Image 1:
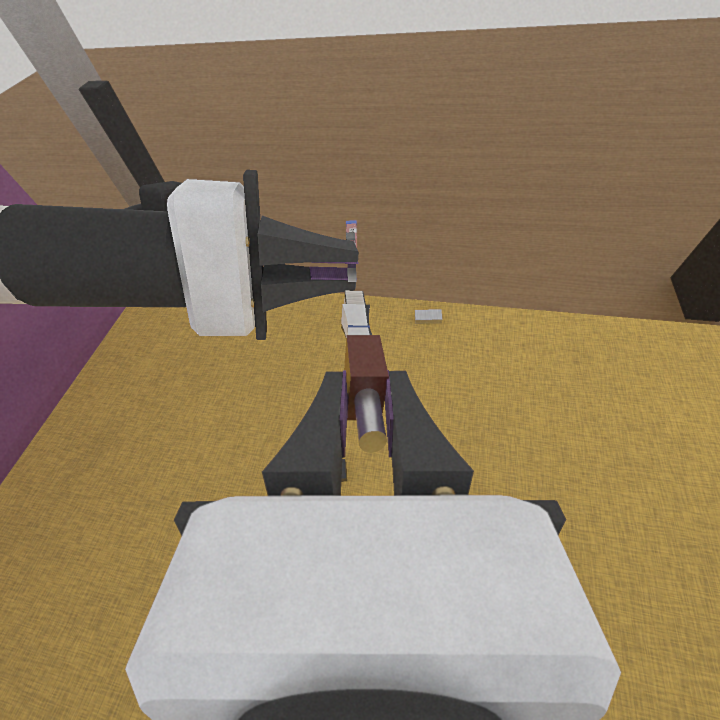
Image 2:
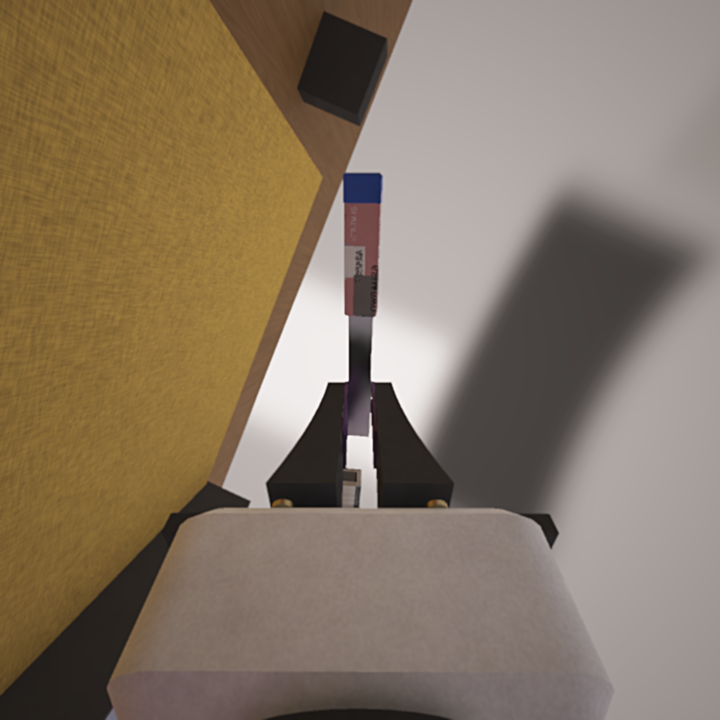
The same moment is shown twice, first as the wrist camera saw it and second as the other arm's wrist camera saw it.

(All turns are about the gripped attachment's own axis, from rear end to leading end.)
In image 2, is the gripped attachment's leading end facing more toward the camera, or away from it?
toward

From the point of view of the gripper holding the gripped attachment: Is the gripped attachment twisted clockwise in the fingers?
yes

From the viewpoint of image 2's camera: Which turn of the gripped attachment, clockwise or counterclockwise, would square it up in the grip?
clockwise

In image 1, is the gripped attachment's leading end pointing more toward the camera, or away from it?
away
